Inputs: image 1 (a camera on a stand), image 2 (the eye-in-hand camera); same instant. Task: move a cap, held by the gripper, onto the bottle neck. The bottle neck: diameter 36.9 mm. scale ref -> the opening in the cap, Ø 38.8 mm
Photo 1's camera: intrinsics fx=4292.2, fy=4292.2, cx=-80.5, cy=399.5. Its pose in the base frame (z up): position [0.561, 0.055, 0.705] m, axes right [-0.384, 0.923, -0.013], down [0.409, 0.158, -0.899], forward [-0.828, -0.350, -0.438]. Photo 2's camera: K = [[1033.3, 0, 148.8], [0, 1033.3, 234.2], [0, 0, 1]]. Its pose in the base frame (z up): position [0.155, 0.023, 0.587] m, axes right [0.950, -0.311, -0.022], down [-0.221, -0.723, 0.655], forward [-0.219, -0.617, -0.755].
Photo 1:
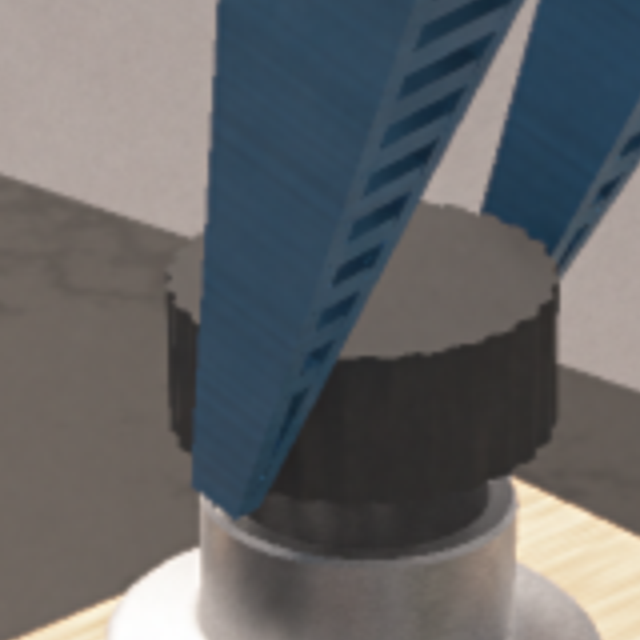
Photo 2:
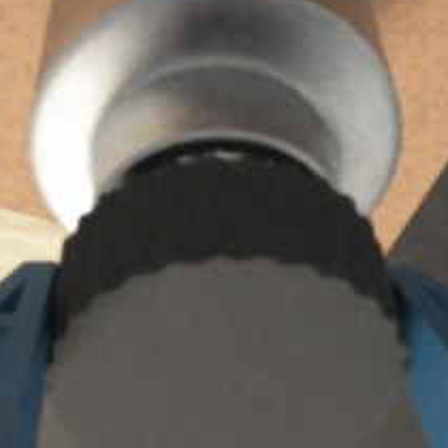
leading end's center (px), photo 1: (362, 416)
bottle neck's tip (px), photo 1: (359, 488)
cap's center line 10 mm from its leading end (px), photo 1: (361, 337)
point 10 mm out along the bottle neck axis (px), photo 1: (362, 411)
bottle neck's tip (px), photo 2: (216, 238)
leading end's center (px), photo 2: (218, 283)
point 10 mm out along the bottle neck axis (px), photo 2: (218, 287)
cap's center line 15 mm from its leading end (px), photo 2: (225, 368)
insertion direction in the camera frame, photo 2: [0.02, -0.65, 0.76]
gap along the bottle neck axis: 9.3 mm
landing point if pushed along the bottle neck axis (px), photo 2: (216, 238)
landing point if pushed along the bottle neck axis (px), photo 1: (359, 488)
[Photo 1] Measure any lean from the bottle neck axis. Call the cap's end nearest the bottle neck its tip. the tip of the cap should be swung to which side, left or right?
left
